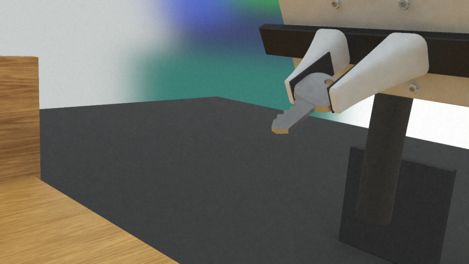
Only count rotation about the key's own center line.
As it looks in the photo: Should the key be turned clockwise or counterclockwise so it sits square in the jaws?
counterclockwise
